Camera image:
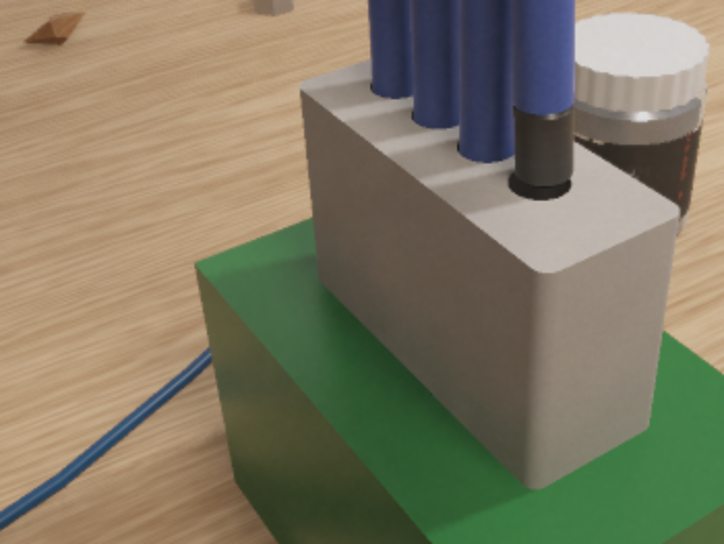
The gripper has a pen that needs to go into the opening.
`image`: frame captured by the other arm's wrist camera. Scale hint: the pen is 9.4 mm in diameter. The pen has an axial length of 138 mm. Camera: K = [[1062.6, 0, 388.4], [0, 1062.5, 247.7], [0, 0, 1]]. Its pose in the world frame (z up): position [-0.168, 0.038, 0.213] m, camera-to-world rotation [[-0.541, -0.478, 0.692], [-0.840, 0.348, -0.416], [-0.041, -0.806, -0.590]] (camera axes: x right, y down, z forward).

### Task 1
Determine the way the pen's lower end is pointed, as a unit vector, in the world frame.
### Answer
[-0.05, -0.02, -1.00]

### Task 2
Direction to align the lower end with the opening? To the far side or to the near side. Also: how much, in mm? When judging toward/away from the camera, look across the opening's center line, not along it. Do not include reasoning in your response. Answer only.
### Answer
Near side, 1.4 mm

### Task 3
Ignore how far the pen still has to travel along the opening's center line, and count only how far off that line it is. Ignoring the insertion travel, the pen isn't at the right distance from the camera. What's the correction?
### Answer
Bring it closer to the camera.

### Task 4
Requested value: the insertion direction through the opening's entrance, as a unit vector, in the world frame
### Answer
[0.00, 0.00, -1.00]

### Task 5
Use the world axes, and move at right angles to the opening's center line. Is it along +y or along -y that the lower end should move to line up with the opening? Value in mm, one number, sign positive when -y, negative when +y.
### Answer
-1.5

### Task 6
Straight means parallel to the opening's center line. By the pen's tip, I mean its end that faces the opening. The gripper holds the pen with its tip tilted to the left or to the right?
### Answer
The tip is tilted to the right.

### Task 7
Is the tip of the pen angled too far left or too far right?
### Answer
Too far right

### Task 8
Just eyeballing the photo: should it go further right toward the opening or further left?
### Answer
It should go further left.

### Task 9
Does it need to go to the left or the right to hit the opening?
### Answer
left

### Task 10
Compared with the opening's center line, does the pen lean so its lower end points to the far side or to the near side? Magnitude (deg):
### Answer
Near side, 1 deg
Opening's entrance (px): (539, 182)
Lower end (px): (544, 176)
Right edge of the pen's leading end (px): (567, 176)
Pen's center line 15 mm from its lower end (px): (543, 93)
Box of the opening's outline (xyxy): [507, 165, 571, 200]
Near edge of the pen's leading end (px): (543, 188)
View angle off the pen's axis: 59 deg
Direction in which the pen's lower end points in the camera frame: [0.09, 0.82, 0.57]
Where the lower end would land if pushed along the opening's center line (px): (544, 178)
